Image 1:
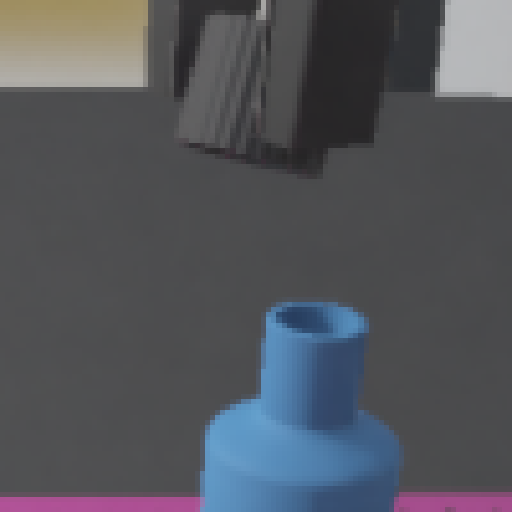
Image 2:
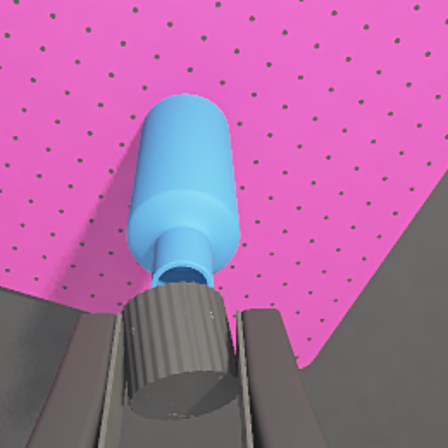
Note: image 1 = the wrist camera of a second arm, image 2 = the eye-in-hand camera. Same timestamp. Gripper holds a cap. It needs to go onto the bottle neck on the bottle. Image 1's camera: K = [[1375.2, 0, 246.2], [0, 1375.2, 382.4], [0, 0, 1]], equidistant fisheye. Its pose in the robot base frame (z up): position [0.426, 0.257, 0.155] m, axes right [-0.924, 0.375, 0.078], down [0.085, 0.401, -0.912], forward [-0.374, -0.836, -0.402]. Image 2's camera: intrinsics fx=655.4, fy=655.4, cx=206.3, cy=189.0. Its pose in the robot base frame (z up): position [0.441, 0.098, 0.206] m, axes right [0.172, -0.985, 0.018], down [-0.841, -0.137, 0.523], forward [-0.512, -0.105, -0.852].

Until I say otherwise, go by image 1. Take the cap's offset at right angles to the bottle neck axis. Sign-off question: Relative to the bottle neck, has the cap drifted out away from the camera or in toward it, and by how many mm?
In toward the camera, 10.1 mm

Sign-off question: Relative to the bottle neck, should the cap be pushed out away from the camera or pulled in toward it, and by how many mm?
Out away from the camera, 10.1 mm

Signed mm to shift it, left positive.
-12.2 mm

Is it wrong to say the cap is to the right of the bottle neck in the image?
Yes

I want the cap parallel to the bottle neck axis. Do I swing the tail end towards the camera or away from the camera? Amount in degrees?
towards, 17.8°

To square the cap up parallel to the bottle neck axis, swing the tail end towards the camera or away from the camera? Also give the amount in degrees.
towards, 17.8°

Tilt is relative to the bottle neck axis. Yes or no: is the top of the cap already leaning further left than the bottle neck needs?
no

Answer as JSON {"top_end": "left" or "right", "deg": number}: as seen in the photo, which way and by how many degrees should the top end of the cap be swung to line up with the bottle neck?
{"top_end": "left", "deg": 9.3}
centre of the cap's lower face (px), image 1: (246, 159)
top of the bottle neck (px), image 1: (317, 319)
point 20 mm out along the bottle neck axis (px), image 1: (330, 191)
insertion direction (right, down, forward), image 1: [-0.08, 0.91, 0.40]
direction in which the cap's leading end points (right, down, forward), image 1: [-0.25, 0.96, 0.10]
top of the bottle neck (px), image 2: (182, 286)
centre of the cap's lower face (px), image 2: (172, 310)
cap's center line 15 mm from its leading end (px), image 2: (184, 382)
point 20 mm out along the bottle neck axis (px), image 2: (181, 346)
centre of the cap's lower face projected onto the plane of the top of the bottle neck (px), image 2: (175, 233)
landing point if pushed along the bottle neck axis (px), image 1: (232, 336)

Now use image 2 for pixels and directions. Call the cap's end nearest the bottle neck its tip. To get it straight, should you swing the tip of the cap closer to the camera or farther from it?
farther

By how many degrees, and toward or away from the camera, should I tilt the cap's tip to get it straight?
17.6 degrees, away from the camera.
